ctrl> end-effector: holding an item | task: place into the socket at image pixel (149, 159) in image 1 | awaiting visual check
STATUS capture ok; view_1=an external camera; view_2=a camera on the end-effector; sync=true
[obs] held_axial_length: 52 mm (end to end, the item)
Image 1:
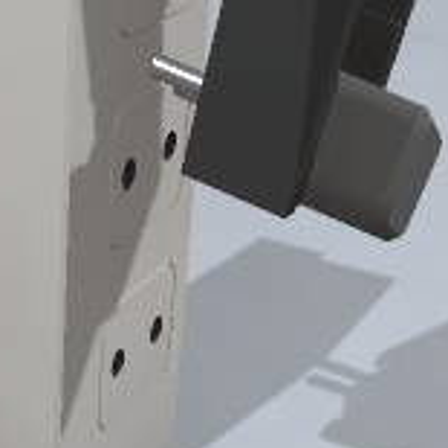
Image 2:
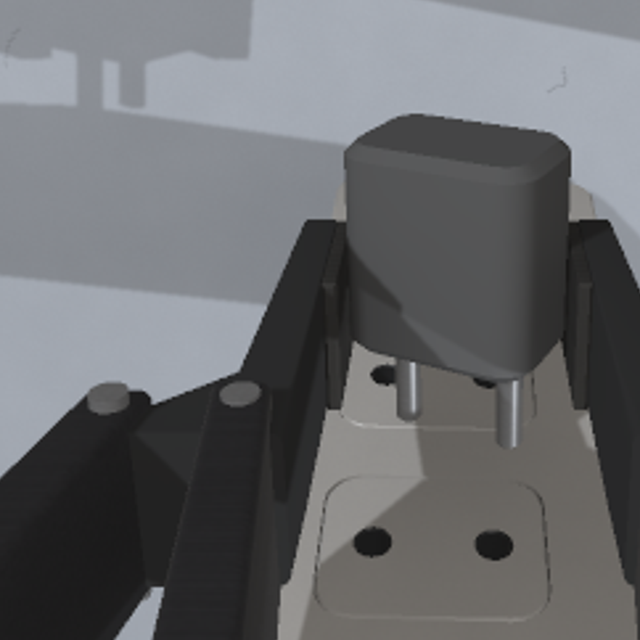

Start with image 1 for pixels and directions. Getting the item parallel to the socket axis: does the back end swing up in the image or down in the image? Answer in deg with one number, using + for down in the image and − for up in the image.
-9
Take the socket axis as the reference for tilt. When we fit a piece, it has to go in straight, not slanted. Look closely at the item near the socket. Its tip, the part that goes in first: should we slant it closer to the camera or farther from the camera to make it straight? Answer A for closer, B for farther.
B
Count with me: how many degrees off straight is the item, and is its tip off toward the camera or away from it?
5 degrees, toward the camera.
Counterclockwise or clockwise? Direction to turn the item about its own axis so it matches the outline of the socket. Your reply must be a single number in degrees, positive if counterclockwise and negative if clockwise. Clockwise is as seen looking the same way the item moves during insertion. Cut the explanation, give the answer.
+26
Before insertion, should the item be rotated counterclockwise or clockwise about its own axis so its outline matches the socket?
Counterclockwise
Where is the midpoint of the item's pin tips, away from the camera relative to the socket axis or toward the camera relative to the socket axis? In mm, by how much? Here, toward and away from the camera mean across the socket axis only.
9.7 mm toward
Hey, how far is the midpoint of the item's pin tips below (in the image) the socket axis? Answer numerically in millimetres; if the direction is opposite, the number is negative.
-15.9
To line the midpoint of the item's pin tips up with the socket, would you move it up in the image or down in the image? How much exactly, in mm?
15.9 mm down
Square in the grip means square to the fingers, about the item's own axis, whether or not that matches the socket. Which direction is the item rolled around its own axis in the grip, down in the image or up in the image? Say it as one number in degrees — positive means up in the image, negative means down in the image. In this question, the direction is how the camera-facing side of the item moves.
+26
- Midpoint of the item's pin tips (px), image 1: [165, 74]
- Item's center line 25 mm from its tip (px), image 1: [283, 125]
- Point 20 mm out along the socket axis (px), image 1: [241, 182]
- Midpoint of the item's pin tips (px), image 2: [457, 429]
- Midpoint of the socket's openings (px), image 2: [437, 376]
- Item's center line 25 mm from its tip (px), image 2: [457, 297]
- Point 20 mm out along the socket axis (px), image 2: [440, 289]
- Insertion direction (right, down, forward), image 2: [-0.03, 0.86, 0.51]
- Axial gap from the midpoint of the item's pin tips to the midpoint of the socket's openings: 3.7 mm
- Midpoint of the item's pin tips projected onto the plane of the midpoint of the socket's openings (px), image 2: [457, 445]
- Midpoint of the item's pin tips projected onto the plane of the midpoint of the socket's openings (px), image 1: [147, 70]
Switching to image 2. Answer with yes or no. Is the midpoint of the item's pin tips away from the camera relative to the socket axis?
No
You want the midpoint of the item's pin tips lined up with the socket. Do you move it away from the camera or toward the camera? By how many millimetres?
18.2 mm away
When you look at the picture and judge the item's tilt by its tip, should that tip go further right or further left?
The tip should go further left.
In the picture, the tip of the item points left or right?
right
